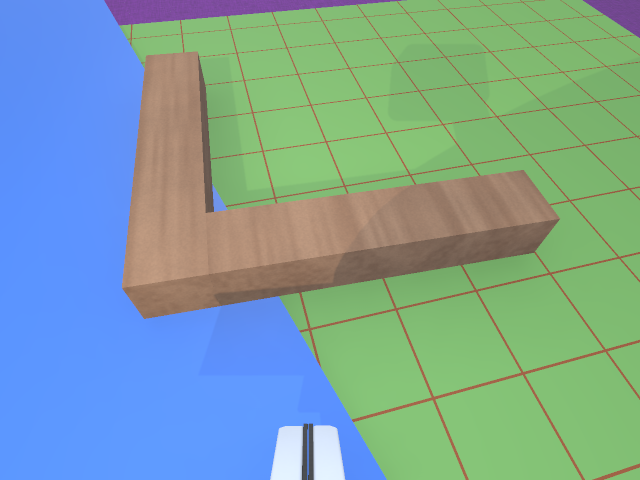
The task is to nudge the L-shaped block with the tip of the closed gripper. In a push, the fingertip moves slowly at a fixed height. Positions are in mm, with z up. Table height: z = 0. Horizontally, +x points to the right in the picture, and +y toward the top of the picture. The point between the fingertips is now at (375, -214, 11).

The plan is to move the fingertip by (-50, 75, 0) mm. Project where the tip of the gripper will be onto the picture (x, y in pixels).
(174, 211)

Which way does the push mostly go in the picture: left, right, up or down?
up

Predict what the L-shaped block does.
It slides, and turns clockwise by about 20° (seen from above).
